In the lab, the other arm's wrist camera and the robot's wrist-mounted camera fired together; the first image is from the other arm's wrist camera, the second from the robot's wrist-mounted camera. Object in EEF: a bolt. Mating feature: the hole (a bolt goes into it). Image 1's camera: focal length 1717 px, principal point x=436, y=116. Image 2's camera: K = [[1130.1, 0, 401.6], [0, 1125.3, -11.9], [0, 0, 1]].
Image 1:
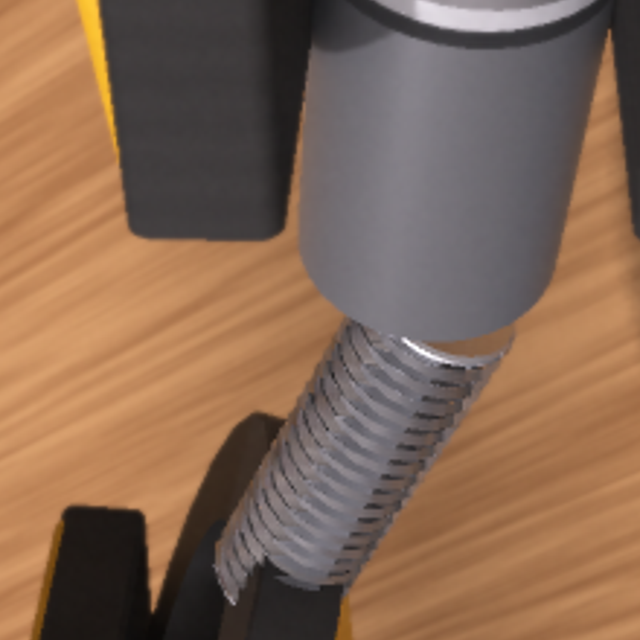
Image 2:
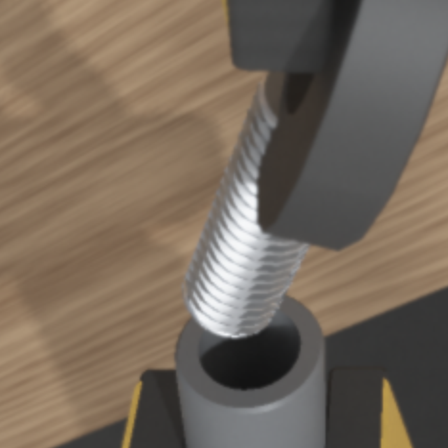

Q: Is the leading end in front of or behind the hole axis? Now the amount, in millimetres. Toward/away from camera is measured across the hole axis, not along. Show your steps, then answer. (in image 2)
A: Image 2: leading end at x=230, y=294, hole at x=249, y=345
Image 1: leading end at x=447, y=298, hole at x=427, y=241
Let g be the gap along the axis, d the offset away from image 2's camera, and s the offset to the right in image 2
s ≈ -1.5 mm
In image 2 it looks 5.1 mm out along the axis: 0.6 g + 0.8 d + 0.01 s = 5.1
In image 1 it looks 3.3 mm out along the axis: 0.66 g - 0.75 d - 0.1 s = 3.3
Solving: g = 6.5 mm, d = 1.5 mm
Answer: 1.5 mm behind

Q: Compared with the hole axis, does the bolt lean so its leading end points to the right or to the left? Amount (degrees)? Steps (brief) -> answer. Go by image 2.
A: Leading end at x=230, y=294
30 mm back along its center line: x=315, y=102
If it were straight, that would be at x=209, y=60
The difference has a component of 101.1 px to the right
At about 12.17 px/mm, that's 101.1 / 12.17 = 8.3 mm
Its rear end leans asin(8.3 / 30) = 16° that way, so its leading end points to the left
Answer: 16° left

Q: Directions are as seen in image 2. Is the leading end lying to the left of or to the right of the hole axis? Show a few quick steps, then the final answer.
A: Leading end at x=230, y=294, hole at x=249, y=345
Gap along the axis ≈ 6.5 mm
Pushed straight in, it lands at x=234, y=335
Its miss has a component of 14.7 px to the left
Scale that way ≈ 9.97 px/mm
Offset = 14.7 / 9.97 = 1.5 mm
Answer: left

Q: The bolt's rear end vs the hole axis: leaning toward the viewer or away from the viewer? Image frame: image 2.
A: toward
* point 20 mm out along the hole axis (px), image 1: x=400, y=437
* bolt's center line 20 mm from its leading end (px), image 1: x=330, y=488
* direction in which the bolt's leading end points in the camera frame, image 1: [0.39, -0.71, -0.59]
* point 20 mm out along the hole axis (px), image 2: x=239, y=208
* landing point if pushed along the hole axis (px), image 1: x=457, y=229
